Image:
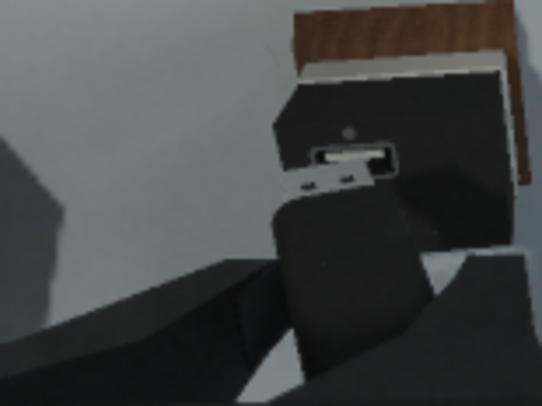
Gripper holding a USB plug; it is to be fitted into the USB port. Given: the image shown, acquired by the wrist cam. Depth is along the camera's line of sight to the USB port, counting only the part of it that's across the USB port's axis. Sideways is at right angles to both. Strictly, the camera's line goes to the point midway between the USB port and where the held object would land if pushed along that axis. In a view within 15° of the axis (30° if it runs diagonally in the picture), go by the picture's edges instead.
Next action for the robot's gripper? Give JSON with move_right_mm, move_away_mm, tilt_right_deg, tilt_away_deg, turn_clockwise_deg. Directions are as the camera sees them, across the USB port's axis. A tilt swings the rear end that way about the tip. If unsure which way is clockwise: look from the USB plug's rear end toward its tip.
{"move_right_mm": 3.3, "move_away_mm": 6.8, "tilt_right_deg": -19, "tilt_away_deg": 0, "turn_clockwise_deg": -1}
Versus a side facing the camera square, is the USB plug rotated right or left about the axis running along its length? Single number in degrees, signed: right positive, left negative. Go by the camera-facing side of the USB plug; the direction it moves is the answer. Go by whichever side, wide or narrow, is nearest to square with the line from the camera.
5
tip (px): [324, 176]
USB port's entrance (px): [355, 162]
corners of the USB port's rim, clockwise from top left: [314, 151], [390, 145], [395, 173], [319, 179]
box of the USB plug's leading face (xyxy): [278, 156, 368, 197]
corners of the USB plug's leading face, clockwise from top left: [278, 171], [364, 156], [368, 182], [284, 197]
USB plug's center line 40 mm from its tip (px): [374, 342]
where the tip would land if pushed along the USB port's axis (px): [350, 120]
